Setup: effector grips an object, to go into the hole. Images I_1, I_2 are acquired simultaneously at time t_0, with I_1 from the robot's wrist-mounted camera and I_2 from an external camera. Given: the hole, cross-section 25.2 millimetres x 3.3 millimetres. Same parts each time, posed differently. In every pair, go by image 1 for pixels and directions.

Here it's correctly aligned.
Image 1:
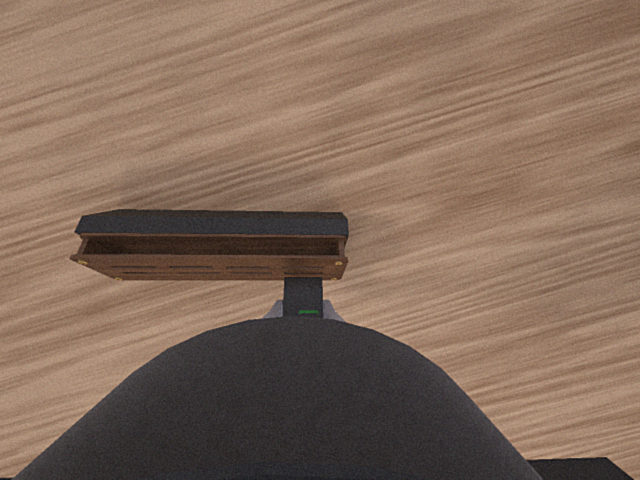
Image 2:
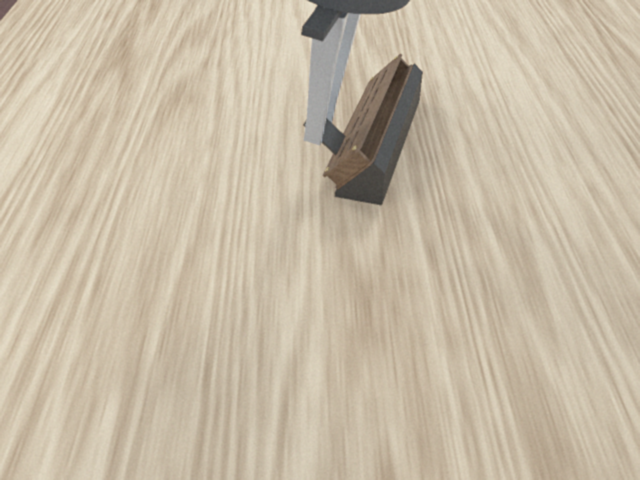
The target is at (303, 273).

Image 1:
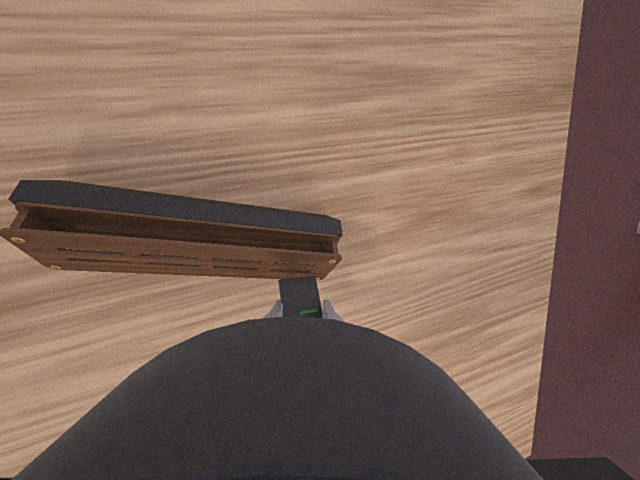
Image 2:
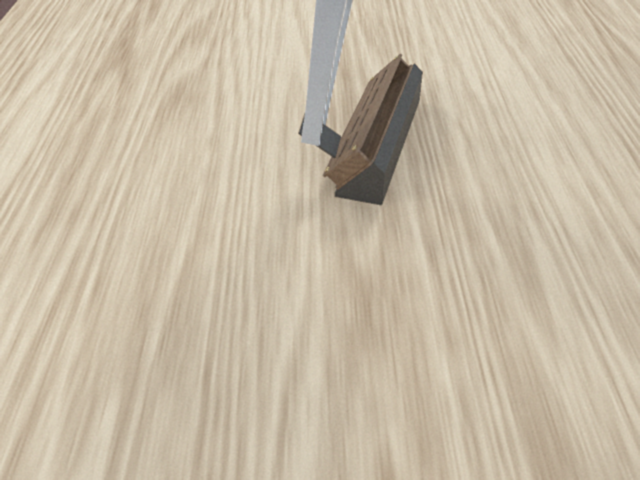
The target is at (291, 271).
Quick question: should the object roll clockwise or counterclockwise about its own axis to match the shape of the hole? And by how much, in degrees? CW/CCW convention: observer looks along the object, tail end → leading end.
0°
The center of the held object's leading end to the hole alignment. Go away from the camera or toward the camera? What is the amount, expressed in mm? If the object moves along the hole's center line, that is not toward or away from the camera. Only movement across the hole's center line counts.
0.9 mm toward
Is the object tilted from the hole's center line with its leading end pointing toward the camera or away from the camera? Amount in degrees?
6° toward
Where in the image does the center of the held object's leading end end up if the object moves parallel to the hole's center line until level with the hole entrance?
(296, 271)
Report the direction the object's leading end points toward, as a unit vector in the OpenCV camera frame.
[-0.19, -0.91, 0.37]
